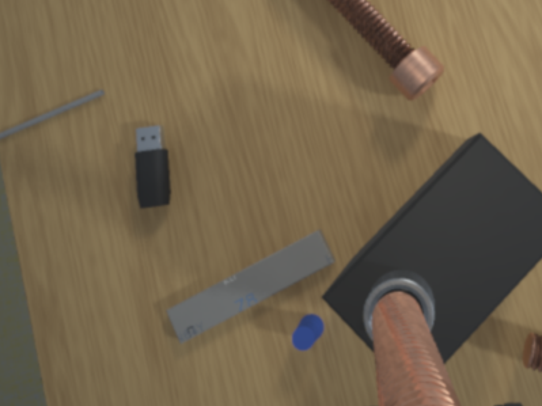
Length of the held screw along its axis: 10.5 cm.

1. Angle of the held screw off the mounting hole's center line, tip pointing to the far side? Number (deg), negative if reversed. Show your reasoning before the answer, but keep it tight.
Tip at (396, 317)
50 mm back along its center line: (413, 389)
If it were straight, that would be at (379, 392)
The difference has a component of 9.8 px to the near side
At about 4.96 px/mm, that's 9.8 / 4.96 = 2.0 mm
Its tail end leans asin(2.0 / 50) = 2° that way, so its tip points to the far side
Final answer: 2

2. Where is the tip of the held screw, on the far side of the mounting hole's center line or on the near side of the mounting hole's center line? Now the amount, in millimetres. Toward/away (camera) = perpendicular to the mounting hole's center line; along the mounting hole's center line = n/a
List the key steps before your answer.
Tip at (396, 317), mounting hole at (398, 315)
Gap along the axis ≈ 7.3 mm
Pushed straight in, it lands at (398, 310)
Its miss has a component of 5.5 px to the near side
Scale that way ≈ 3.19 px/mm
Offset = 5.5 / 3.19 = 1.7 mm
Final answer: 1.7 mm to the near side

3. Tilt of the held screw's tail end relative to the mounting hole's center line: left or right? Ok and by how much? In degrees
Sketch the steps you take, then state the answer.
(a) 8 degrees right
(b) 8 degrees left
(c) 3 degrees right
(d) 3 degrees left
Tip at (396, 317)
50 mm back along its center line: (413, 389)
If it were straight, that would be at (379, 392)
The difference has a component of 33.0 px right
At about 4.68 px/mm, that's 33.0 / 4.68 = 7.1 mm
Its tail end leans asin(7.1 / 50) = 8° that way, so its tip points left
Final answer: a

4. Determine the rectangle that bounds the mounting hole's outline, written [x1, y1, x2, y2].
[373, 289, 423, 341]

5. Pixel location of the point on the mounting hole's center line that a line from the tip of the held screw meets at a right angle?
(396, 323)
